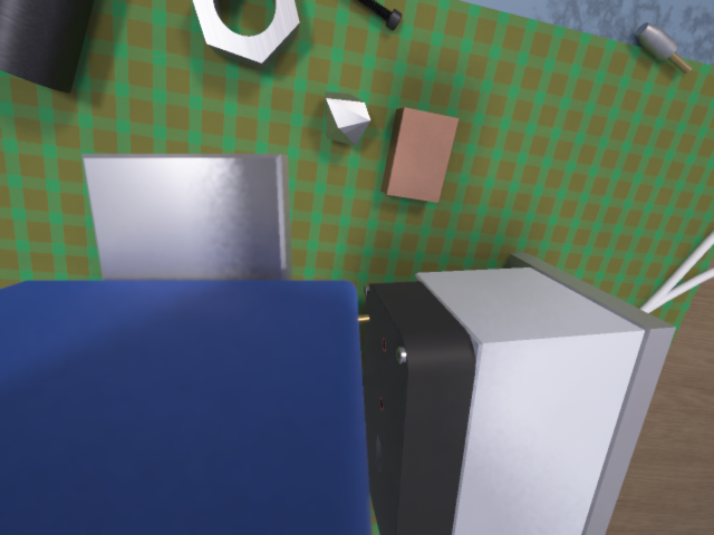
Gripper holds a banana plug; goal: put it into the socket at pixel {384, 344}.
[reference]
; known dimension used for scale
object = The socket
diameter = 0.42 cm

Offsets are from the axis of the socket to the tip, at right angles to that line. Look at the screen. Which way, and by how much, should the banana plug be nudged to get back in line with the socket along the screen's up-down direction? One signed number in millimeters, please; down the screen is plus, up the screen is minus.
+12 mm

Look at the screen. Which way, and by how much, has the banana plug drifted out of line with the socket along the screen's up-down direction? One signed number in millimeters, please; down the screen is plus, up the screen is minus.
-12 mm

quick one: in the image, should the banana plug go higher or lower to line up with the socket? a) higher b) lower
b
